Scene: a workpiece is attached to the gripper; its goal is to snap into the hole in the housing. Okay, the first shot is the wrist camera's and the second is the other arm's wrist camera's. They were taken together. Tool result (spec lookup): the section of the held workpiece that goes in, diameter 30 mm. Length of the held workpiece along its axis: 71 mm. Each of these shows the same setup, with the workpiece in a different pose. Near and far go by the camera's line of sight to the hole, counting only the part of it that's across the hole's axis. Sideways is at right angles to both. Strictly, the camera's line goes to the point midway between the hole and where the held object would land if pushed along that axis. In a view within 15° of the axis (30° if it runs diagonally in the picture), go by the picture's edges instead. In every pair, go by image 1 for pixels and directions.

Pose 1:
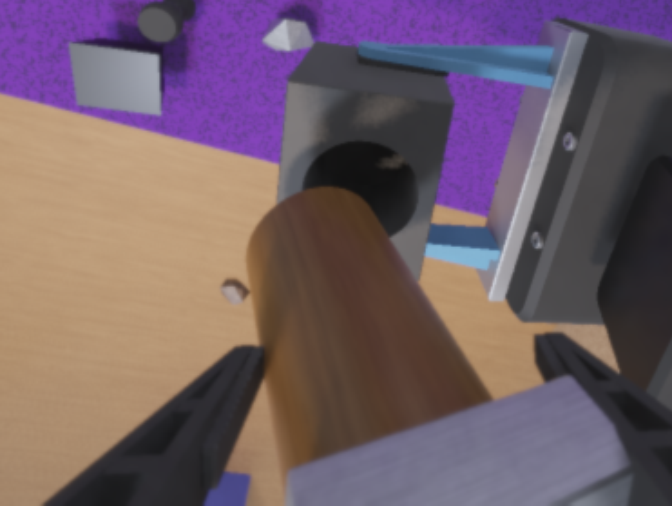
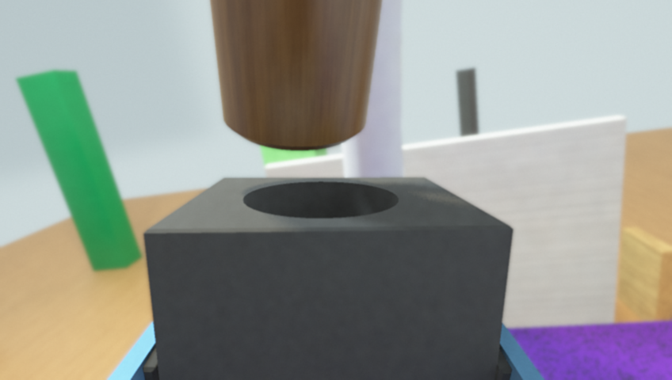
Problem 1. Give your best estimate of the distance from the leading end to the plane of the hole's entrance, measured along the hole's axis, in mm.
14.0

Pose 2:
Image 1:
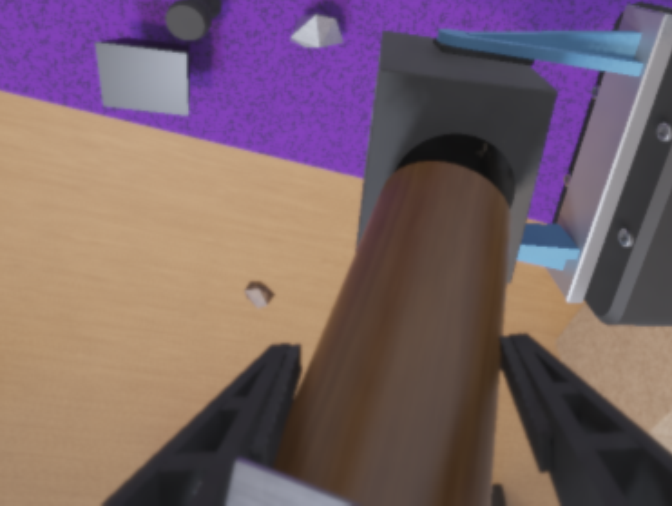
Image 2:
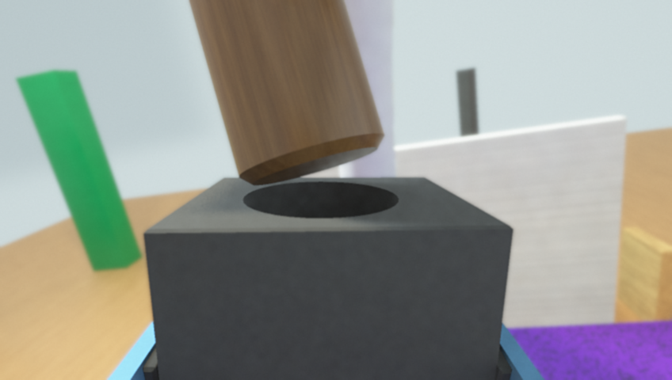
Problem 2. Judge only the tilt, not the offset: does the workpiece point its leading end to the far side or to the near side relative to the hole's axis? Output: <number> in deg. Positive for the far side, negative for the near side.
-10
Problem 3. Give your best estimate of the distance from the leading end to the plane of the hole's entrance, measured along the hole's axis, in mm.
5.4

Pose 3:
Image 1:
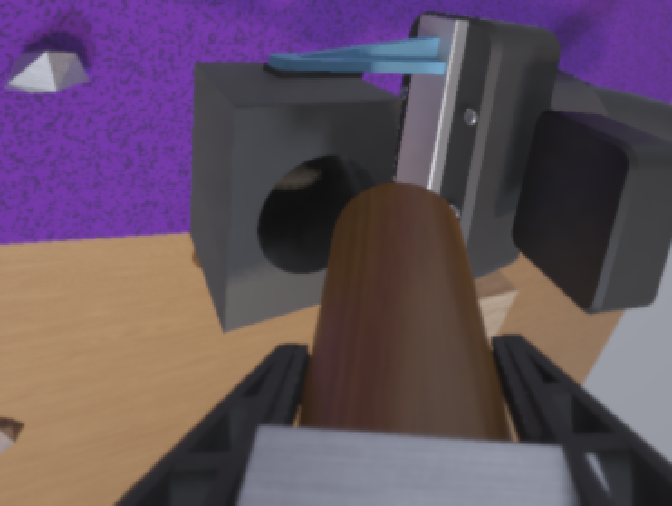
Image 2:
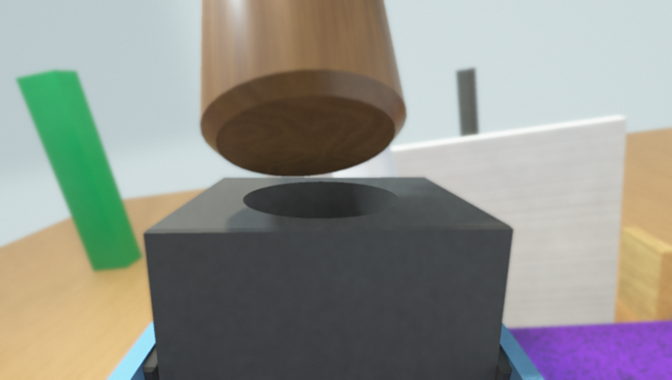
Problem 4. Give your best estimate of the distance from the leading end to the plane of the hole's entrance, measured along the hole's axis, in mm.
11.3
